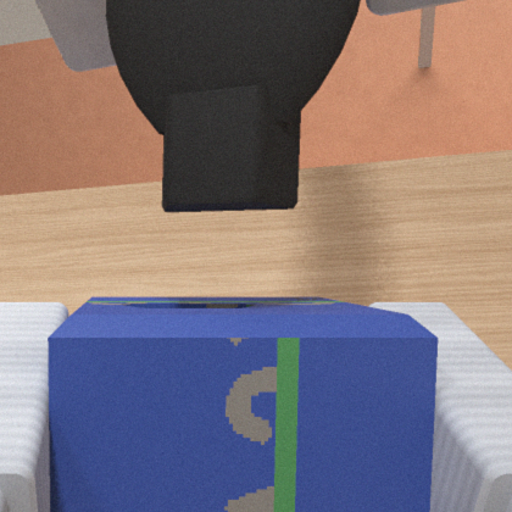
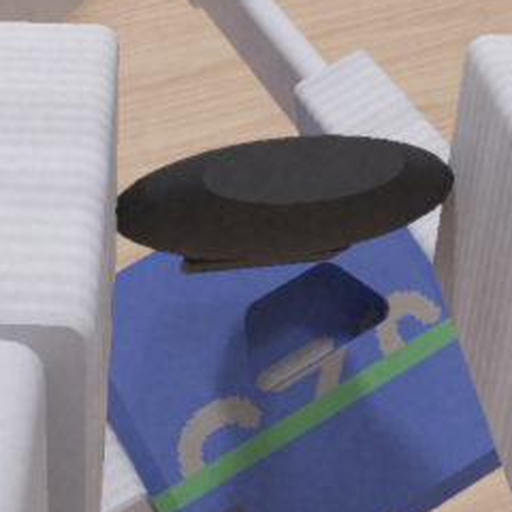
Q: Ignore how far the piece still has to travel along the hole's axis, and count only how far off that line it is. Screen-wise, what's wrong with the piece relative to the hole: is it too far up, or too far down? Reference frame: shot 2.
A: It's too far up on the screen.

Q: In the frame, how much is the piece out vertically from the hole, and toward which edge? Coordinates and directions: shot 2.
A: 7.2 mm, toward the top edge

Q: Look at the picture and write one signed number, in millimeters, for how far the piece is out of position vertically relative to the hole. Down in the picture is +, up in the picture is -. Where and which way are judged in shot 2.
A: -7.2 mm

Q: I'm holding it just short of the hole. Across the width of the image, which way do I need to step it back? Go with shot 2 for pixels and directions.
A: To the right.

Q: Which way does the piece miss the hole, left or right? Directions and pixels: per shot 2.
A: left

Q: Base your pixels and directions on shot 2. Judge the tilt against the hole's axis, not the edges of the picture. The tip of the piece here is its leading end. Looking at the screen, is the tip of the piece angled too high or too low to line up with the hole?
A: Too high

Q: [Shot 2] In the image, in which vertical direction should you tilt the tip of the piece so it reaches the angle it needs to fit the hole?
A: Down

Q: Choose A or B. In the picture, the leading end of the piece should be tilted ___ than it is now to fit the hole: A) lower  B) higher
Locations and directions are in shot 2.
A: A

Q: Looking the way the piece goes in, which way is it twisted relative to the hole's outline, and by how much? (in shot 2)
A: Clockwise, 24°

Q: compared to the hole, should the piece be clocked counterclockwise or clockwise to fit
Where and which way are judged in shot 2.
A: counterclockwise

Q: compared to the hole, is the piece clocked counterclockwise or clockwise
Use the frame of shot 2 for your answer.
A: clockwise
